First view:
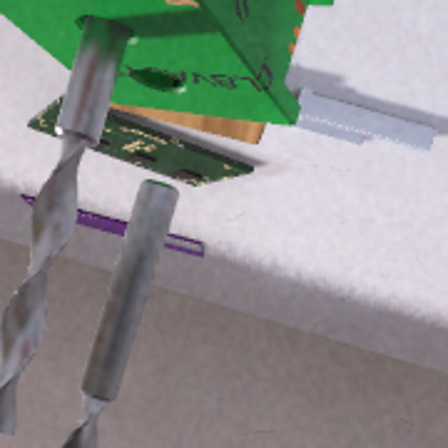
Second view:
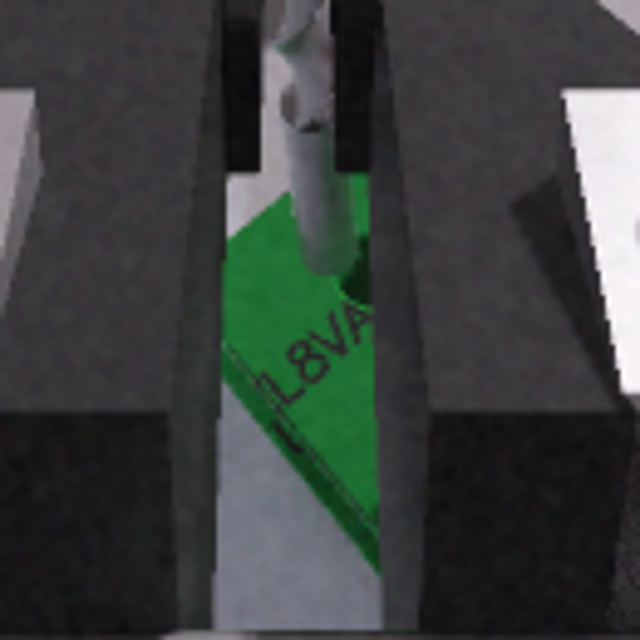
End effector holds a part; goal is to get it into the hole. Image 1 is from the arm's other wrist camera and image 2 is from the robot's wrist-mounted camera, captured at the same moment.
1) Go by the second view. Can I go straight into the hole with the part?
Not yet. Tilt the part's tail end 2° toward the viewer, pivoting on its leading end. Shift the part 4 mm to the right and 3 mm away from the viewer. Then slide it straight in.
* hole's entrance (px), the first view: (158, 81)
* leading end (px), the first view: (161, 184)
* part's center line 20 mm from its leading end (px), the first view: (116, 329)
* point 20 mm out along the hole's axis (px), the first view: (115, 228)
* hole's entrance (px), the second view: (370, 271)
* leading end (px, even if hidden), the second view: (328, 250)
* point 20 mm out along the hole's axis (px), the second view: (365, 191)
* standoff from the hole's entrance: 13 mm
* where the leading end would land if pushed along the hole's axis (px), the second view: (333, 300)
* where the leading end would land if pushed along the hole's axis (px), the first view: (190, 85)
